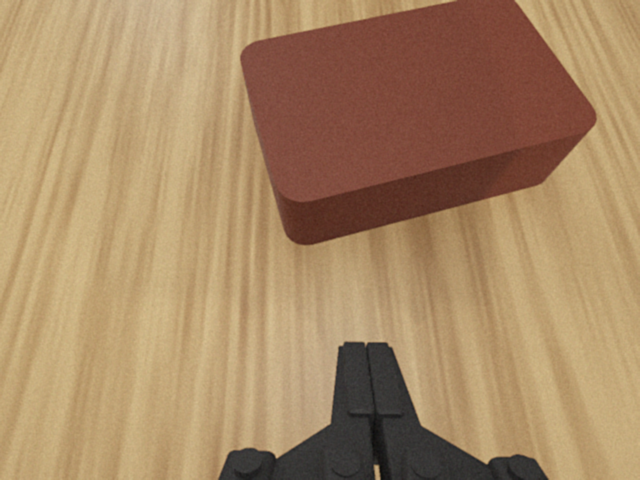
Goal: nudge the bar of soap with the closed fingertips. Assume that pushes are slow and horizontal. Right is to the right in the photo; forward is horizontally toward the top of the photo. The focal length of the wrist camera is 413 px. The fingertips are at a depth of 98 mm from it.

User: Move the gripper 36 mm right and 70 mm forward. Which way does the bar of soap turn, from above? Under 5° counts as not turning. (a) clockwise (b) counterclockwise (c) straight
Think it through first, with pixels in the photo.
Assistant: The push goes from [364, 365] to [471, 128].
In the photo, it goes mostly up.
The center of mass is at [402, 115]. Projected to the push's height, it's at [399, 129].
The push's line passes right of the center of mass.
Pushing up, right of the center of mass, turns it counterclockwise.
Answer: b
